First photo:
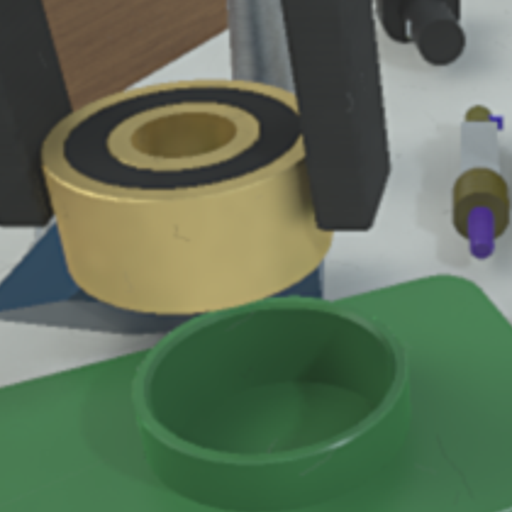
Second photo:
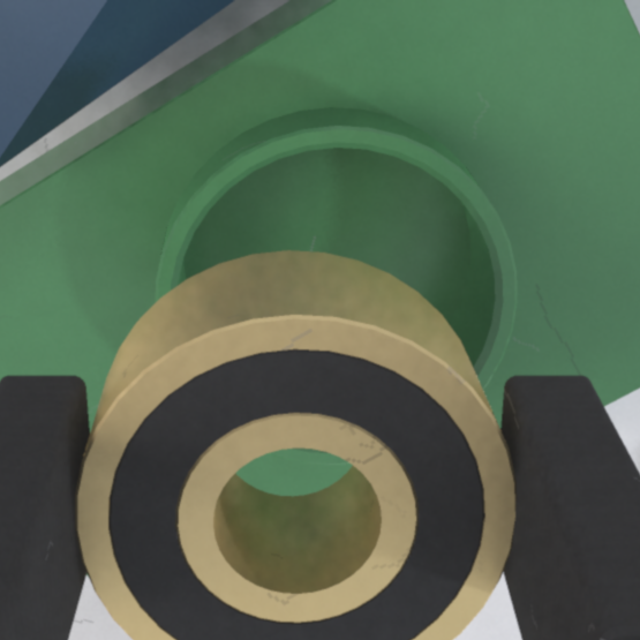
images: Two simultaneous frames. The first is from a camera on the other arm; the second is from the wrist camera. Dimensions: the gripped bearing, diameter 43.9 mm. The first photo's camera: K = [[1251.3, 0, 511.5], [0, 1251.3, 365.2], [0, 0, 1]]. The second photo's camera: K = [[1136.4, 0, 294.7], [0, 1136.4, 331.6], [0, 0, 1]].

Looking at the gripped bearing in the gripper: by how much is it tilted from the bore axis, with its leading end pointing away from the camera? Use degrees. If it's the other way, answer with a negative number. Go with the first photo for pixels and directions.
-1
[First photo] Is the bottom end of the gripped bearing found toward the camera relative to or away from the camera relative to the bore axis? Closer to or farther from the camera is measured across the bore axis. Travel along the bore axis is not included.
toward
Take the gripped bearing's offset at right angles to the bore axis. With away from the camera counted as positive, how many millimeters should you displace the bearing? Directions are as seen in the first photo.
0.8 mm
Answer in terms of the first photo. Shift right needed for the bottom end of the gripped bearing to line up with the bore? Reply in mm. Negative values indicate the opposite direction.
8.2
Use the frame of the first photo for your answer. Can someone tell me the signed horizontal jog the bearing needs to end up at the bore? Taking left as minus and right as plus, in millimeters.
+8.2 mm
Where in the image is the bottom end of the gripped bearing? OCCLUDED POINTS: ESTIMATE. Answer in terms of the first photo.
(202, 241)
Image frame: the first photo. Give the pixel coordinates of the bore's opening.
(271, 371)
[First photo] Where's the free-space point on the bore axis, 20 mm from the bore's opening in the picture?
(258, 281)
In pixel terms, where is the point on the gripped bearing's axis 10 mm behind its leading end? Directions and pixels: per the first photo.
(193, 188)
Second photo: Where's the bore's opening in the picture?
(337, 306)
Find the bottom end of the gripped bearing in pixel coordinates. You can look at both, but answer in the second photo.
(291, 432)
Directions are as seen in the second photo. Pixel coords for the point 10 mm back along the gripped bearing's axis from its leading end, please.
(294, 475)
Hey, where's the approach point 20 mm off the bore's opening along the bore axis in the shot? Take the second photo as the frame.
(349, 367)
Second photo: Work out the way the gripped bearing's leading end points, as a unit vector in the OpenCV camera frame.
[-0.03, -0.37, 0.93]
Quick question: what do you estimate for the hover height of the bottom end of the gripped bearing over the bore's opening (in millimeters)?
30.1
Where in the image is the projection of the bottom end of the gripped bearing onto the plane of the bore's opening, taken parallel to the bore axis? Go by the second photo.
(283, 331)
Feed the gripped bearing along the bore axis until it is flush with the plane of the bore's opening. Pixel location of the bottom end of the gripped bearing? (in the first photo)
(227, 381)
